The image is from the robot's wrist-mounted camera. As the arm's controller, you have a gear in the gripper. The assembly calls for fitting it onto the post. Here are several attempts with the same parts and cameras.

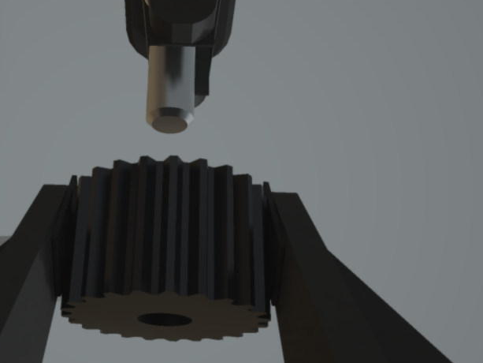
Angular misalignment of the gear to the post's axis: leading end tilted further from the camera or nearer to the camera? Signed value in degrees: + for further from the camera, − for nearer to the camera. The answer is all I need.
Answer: 1

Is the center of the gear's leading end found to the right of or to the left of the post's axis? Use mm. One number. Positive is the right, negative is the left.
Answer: 0.3

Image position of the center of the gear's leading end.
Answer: (168, 200)

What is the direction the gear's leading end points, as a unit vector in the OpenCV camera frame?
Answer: [0.05, -0.91, 0.42]

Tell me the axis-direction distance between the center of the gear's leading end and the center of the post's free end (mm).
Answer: 11.9

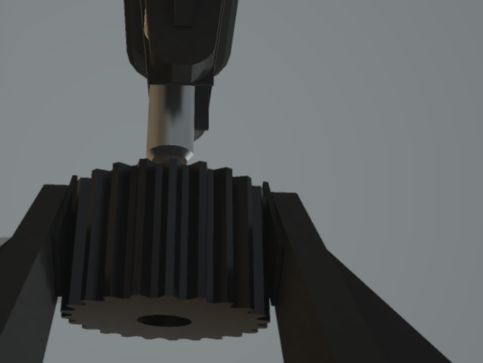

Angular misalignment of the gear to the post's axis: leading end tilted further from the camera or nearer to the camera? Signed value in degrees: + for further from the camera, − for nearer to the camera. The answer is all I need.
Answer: 0

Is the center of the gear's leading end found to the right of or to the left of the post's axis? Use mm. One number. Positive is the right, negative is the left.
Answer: 0.0

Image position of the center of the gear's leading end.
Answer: (168, 201)

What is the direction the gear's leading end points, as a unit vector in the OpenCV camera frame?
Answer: [0.05, -0.92, 0.40]

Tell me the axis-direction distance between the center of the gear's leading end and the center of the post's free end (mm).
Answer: 7.3

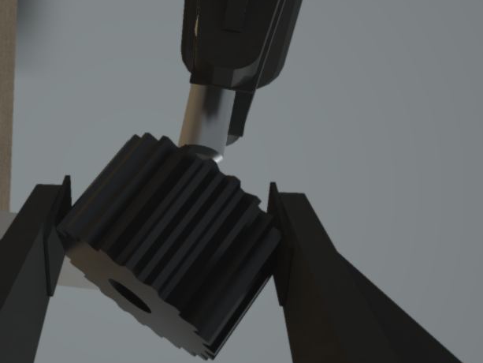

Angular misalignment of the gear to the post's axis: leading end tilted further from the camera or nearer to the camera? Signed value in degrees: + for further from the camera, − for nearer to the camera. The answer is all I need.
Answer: -1

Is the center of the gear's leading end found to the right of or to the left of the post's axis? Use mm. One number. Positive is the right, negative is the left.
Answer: 2.0

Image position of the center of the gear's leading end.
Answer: (202, 201)

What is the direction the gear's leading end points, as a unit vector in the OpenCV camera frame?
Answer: [0.60, -0.74, 0.30]

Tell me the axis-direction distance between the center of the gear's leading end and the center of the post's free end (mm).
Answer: 7.5

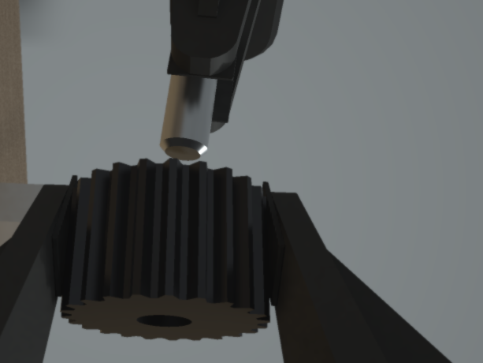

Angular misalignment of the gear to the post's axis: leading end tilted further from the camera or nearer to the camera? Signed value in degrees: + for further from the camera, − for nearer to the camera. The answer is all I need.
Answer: 4

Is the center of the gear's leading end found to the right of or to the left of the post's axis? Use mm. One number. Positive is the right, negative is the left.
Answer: -1.2

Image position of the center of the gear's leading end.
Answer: (168, 201)

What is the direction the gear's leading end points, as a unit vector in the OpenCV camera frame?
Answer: [0.05, -0.92, 0.40]

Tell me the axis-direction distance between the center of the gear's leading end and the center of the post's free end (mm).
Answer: 8.2

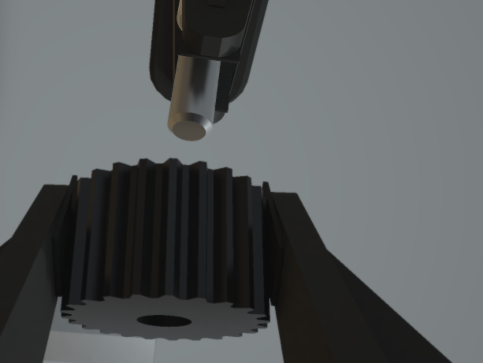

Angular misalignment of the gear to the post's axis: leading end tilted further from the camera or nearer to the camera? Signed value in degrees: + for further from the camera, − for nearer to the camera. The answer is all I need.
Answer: -7

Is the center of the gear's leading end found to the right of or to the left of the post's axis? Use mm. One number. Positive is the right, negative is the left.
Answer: -1.7

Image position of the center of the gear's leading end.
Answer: (168, 201)

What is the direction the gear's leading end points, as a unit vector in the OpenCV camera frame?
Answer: [0.05, -0.92, 0.40]

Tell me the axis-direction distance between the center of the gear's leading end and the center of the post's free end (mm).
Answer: 15.0
